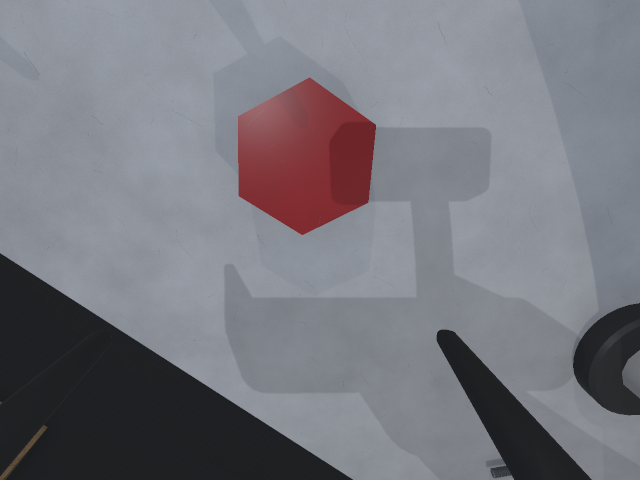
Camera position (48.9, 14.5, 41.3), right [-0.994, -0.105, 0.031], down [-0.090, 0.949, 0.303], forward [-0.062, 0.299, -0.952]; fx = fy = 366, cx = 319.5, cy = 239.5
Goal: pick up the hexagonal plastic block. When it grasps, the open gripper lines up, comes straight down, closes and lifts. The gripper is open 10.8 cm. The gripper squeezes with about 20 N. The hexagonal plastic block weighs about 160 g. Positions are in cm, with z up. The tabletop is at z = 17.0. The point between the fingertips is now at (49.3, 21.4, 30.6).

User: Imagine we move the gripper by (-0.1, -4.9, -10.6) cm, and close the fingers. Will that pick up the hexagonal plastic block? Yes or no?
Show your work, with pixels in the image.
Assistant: Open fingertips: (204, 157) and (394, 160)
Their height above the table: 3.0 cm
Way in: clear.
The fingers overlap it by 0.6 cm from their tips.
Width at the pads: 7.4 cm
Once gripped, the pads press on it head-on.
Weight: about 160 g
Center of mass: (305, 158), 0.2 cm horizontally from the middle of where it's gripped
The pads can hold that.
Answer: Yes
